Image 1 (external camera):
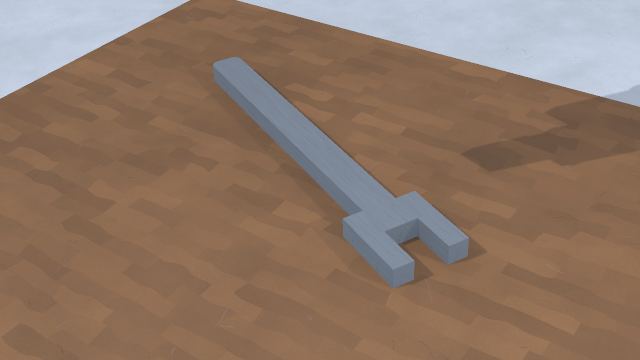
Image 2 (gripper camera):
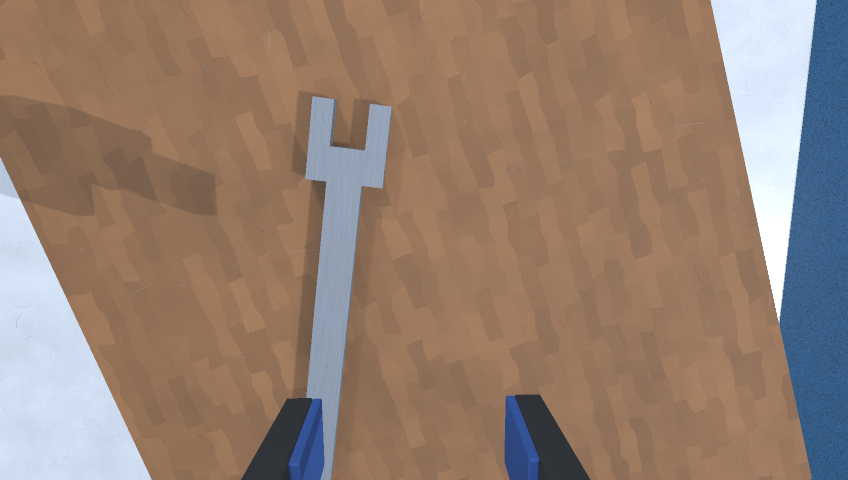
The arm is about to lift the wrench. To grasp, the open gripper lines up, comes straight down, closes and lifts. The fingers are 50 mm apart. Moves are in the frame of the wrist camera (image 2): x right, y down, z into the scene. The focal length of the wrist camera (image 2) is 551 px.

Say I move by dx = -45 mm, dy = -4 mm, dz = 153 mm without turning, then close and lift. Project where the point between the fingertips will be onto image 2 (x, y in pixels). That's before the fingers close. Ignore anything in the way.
(337, 326)

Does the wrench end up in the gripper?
Yes.

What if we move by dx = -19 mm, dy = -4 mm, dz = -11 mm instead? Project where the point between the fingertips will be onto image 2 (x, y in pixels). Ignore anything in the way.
(340, 428)

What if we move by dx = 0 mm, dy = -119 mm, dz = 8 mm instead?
(414, 9)

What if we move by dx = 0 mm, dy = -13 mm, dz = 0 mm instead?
(414, 383)

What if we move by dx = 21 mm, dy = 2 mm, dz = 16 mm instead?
(485, 418)
